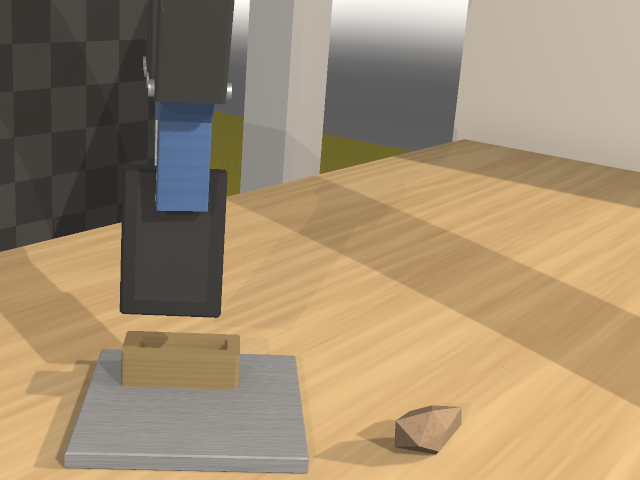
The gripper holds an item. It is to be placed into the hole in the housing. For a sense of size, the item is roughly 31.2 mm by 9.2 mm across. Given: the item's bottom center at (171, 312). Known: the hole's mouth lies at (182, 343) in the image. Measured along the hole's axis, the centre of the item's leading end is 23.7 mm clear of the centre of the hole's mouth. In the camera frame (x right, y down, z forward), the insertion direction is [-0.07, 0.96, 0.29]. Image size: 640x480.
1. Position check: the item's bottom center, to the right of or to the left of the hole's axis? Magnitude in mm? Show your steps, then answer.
Bottom at (171, 312), hole at (182, 343)
Gap along the axis ≈ 23.7 mm
Pushed straight in, it lands at (169, 380)
Its miss has a component of 12.1 px to the left
Scale that way ≈ 2.99 px/mm
Offset = 12.1 / 2.99 = 4.0 mm
Answer: left, 4.0 mm
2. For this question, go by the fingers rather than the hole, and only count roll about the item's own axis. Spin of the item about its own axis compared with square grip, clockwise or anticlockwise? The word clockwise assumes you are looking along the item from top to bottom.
clockwise
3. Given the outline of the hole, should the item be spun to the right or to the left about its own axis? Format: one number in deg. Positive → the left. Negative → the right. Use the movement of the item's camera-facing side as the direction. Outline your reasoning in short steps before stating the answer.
Across its bottom, its midline runs from (123, 310) to (218, 313)
Matched to the hole, that would run from (123, 310) to (218, 313)
So it's rolled about 0°
Answer: 0
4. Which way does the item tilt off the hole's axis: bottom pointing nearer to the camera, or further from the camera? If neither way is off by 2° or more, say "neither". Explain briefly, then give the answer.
If it were straight, the item would be seen about 68° from end-on
It's seen about 72° from end-on
Its top leans 72 - 68 = 4° further from the camera, so its bottom points nearer to the camera
Answer: nearer
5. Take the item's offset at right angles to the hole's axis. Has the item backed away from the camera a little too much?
No
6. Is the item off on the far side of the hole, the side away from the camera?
No
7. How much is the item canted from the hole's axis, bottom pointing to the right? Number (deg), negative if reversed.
0
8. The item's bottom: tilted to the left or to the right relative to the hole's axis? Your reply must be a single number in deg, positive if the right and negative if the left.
0
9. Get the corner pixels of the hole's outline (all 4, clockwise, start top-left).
(138, 335), (227, 339), (227, 350), (135, 347)
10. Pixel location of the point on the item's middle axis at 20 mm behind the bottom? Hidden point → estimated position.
(173, 250)
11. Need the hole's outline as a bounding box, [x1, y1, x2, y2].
[135, 335, 227, 350]
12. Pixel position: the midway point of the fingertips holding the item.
(179, 199)
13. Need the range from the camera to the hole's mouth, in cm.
33.2 cm
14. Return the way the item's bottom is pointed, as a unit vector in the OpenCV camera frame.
[-0.07, 0.97, 0.22]
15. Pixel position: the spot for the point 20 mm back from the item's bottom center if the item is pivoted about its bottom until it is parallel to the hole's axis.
(172, 251)
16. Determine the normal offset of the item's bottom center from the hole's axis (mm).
30.2 mm
